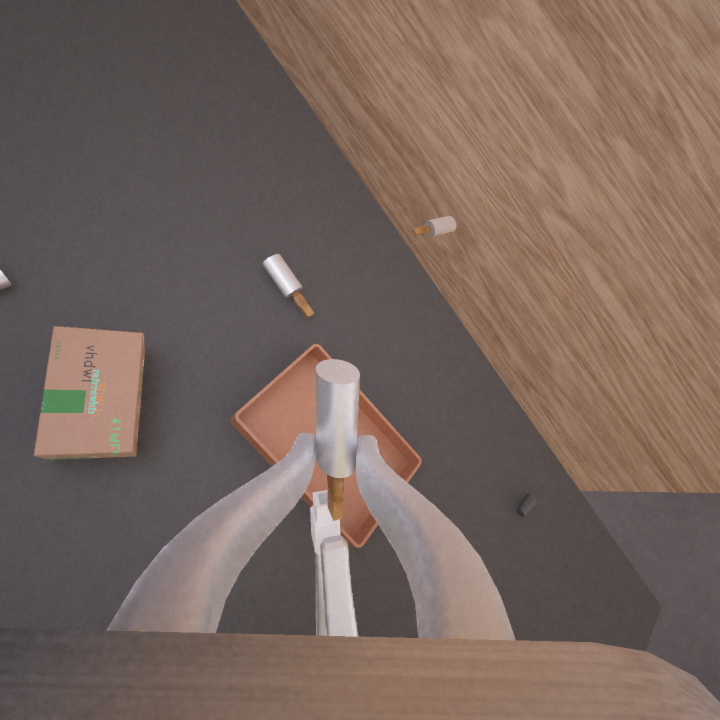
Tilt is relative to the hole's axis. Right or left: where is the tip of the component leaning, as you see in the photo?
left
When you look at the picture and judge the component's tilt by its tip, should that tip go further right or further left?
The tip should go further right.
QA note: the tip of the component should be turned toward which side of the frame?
Right
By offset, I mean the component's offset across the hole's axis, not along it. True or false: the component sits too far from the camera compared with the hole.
False
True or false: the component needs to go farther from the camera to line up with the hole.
True
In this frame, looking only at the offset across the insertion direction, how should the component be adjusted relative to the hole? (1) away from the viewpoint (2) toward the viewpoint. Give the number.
1
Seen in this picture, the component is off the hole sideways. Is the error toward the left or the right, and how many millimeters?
Toward the right, 4 mm
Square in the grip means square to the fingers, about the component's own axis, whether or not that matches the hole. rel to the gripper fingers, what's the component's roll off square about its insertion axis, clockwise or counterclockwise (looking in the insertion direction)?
counterclockwise
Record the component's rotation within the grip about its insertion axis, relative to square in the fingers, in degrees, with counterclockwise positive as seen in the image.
+21°
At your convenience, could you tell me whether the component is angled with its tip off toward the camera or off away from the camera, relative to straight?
Away
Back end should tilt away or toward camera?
away
